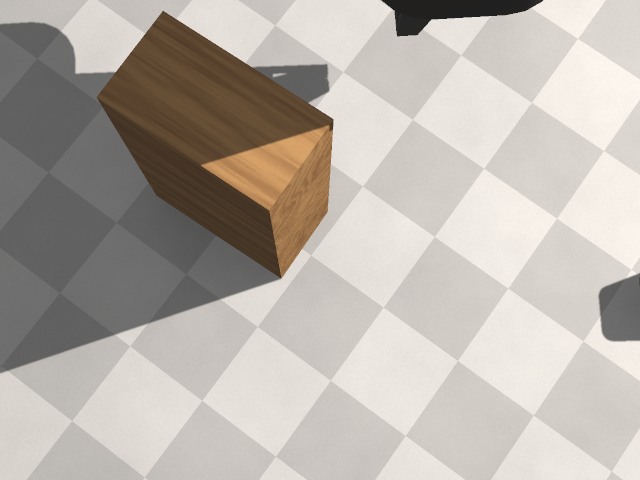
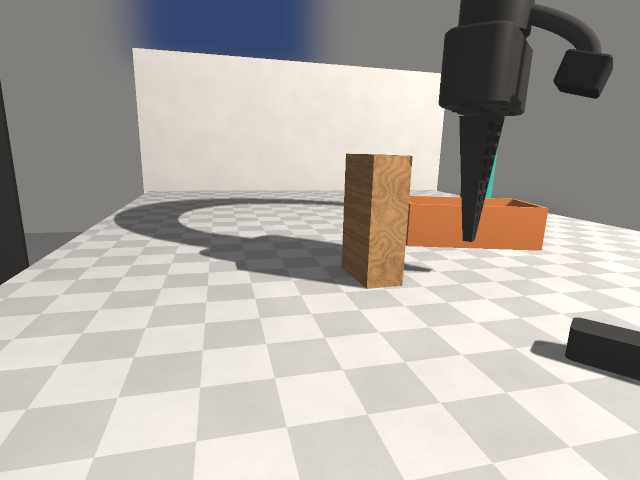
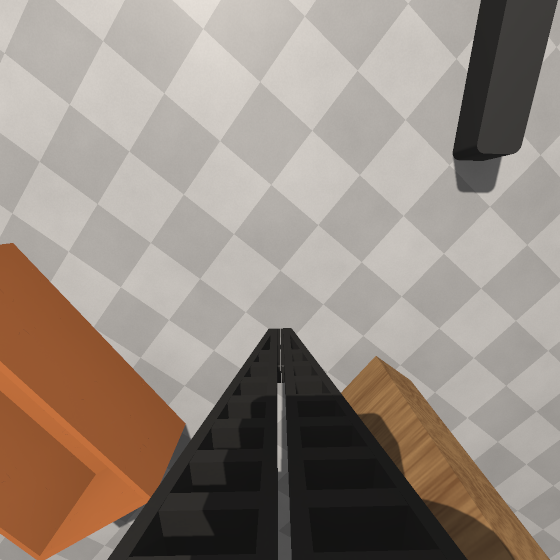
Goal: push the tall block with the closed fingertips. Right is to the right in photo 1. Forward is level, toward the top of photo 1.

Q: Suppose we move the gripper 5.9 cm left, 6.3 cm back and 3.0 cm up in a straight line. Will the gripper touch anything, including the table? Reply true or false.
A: true
